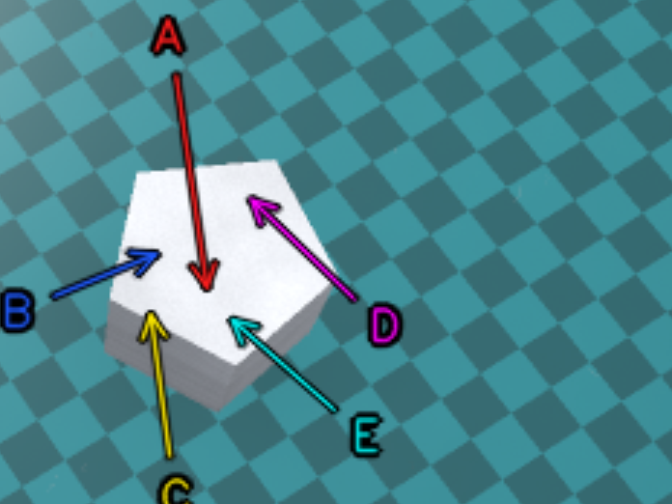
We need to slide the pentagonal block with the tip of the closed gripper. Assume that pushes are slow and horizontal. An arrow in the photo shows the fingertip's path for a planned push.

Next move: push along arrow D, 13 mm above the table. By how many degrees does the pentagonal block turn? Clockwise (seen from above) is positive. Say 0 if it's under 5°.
-41
